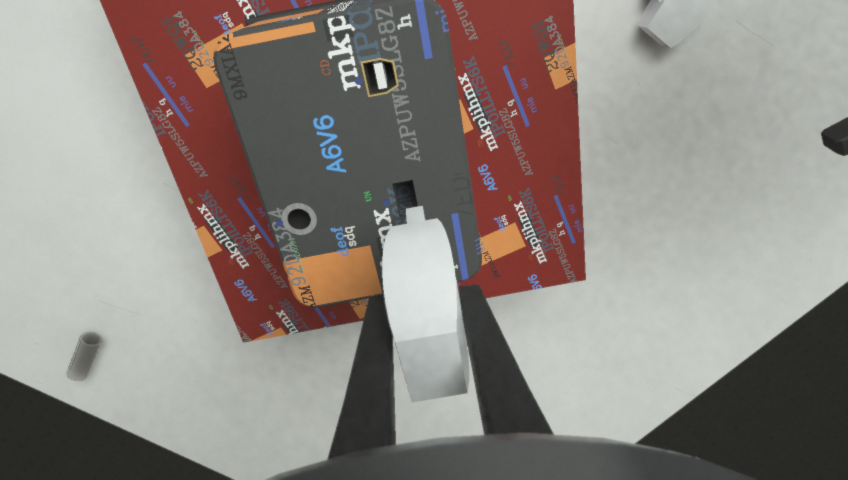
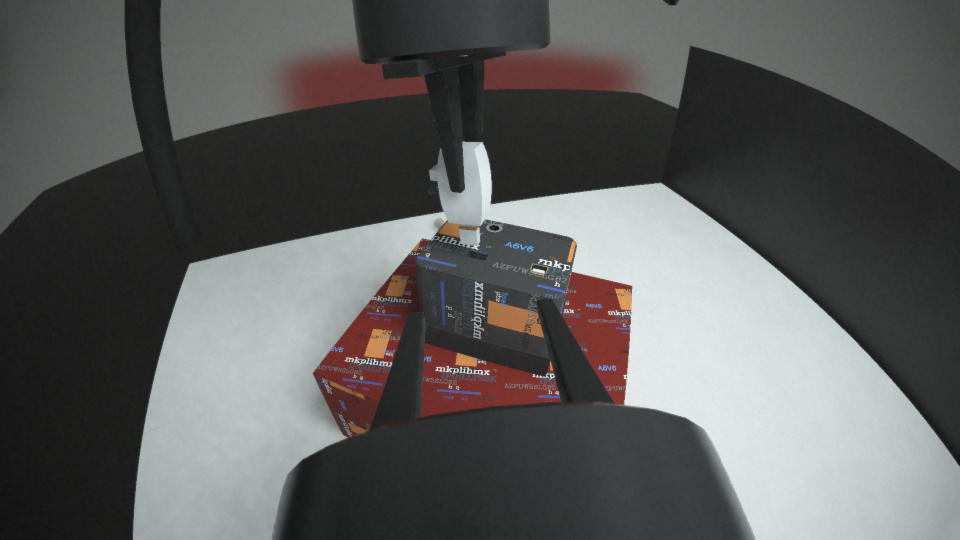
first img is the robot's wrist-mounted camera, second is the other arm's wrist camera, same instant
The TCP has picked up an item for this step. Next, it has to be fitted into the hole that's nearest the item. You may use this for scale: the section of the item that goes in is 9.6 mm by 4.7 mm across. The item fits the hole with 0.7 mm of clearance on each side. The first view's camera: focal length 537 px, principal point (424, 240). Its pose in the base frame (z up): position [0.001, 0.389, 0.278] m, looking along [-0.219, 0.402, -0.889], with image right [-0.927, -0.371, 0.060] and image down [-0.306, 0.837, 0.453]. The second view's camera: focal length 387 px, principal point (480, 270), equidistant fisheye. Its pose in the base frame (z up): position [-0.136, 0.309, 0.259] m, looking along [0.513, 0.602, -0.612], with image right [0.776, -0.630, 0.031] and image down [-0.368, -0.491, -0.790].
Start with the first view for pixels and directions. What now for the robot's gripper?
Swing the item's tail end 6° toward the viewer, pivoting on its leading end. Shift the item 2.5 mm to the left and 3.2 mm toward the viewer. Then push it straight in.

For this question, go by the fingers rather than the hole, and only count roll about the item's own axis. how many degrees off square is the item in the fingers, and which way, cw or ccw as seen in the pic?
5° ccw

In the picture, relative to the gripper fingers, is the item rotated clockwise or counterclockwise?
It's rotated counterclockwise.
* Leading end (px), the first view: (417, 221)
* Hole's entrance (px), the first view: (406, 199)
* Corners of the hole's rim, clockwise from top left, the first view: (392, 183), (412, 179), (419, 213), (399, 217)
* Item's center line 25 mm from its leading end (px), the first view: (422, 275)
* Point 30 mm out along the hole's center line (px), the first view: (409, 247)
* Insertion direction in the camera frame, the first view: [-0.06, -0.45, 0.89]
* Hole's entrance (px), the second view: (477, 255)
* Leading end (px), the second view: (470, 243)
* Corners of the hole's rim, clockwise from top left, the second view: (470, 250), (488, 254), (485, 260), (466, 256)
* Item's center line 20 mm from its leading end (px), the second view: (467, 209)
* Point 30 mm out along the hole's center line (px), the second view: (479, 208)
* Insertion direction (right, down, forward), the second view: [-0.03, 0.79, 0.61]
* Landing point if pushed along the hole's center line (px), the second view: (470, 256)
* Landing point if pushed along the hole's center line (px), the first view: (415, 208)

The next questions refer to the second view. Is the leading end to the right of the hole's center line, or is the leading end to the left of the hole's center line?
Left
